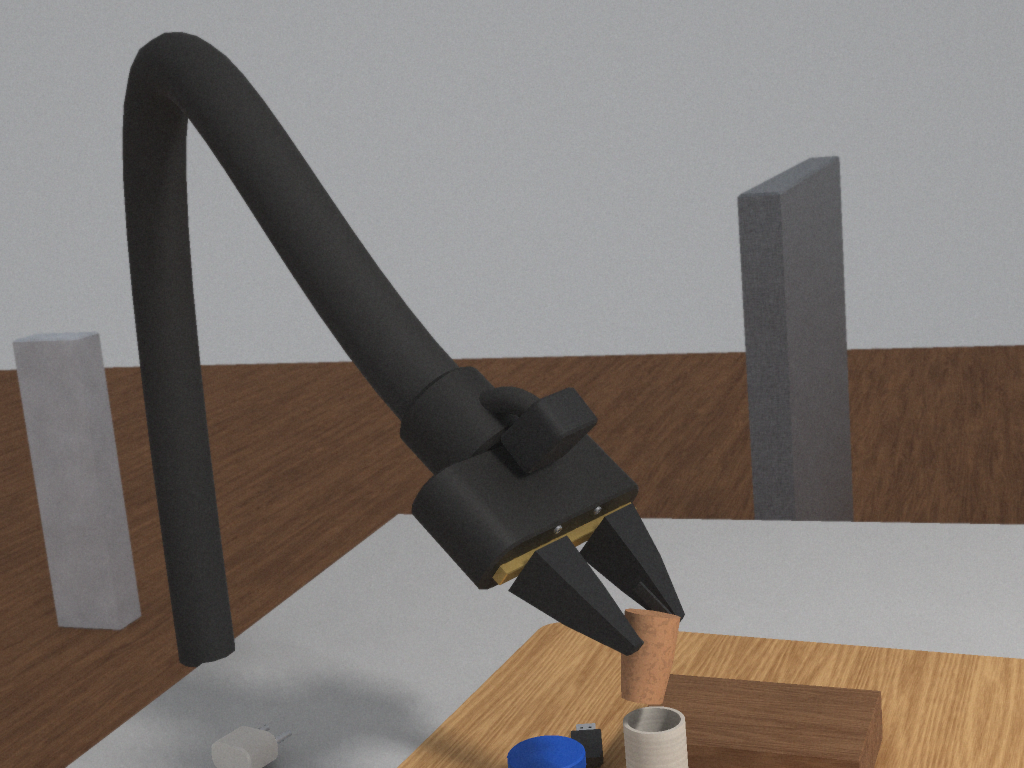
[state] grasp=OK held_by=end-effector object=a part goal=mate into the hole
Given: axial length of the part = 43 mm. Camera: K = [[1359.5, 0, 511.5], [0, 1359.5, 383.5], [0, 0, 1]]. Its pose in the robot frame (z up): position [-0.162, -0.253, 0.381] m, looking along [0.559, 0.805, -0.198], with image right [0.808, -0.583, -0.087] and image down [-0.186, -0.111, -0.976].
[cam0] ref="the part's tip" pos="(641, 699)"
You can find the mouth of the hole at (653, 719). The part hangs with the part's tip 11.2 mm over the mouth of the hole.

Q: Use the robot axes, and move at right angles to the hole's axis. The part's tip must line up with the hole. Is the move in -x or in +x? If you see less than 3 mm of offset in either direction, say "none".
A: +x

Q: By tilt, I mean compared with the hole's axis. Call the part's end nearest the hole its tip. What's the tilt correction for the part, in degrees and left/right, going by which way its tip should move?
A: 11.2° right

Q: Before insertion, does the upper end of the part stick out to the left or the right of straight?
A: right
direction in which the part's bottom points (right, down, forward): [-0.13, 0.99, -0.05]

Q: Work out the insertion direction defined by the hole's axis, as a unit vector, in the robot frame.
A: [0.00, 0.00, -1.00]
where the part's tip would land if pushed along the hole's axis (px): (643, 720)

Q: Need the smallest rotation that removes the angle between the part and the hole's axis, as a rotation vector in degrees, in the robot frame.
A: [4, -18, 0]

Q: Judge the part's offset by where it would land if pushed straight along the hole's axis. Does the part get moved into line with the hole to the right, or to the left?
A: right

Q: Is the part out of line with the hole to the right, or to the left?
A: left

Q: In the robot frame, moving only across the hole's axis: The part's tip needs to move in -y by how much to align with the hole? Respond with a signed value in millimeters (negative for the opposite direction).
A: 2.9
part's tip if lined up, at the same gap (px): (652, 698)
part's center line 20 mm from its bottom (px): (646, 659)

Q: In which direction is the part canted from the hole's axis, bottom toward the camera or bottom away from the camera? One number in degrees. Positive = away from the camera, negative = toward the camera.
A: -15.2

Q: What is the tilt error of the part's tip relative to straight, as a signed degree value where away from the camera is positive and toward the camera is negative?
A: -15.2°
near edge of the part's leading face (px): (643, 703)
